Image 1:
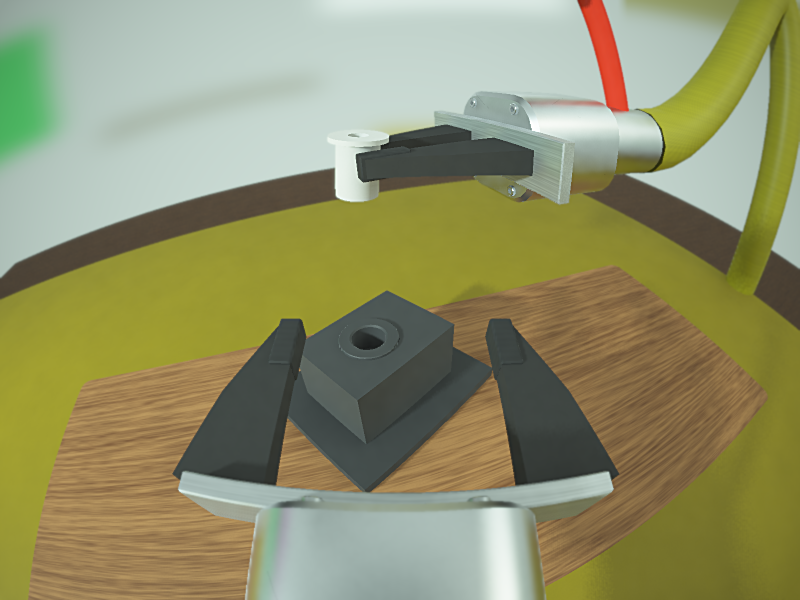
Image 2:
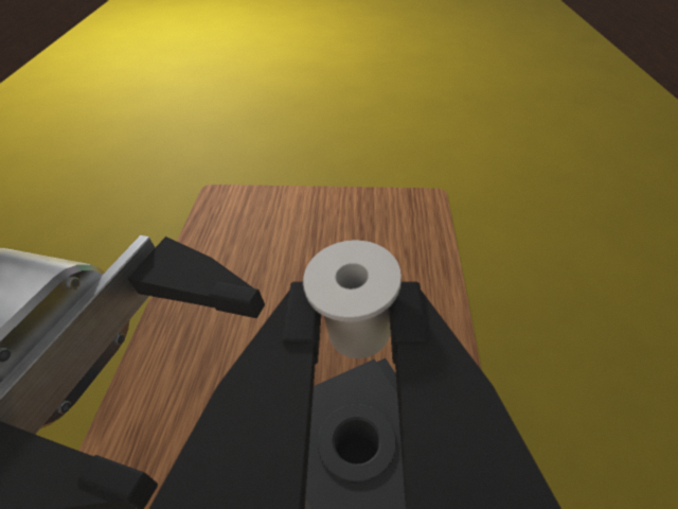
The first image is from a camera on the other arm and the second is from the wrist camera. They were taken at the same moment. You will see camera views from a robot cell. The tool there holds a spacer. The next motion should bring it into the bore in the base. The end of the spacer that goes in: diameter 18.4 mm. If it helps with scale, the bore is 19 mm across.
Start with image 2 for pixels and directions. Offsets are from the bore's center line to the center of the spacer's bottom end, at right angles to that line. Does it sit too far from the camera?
No.

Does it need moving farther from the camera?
Yes.

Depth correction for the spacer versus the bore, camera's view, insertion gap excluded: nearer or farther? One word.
farther

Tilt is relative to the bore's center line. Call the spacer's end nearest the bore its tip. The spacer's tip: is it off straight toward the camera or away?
Away, by 5°.

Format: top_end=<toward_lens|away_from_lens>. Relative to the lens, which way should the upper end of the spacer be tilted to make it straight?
top_end=away_from_lens

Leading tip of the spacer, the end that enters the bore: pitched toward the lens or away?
Away

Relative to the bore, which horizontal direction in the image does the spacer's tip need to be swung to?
Left
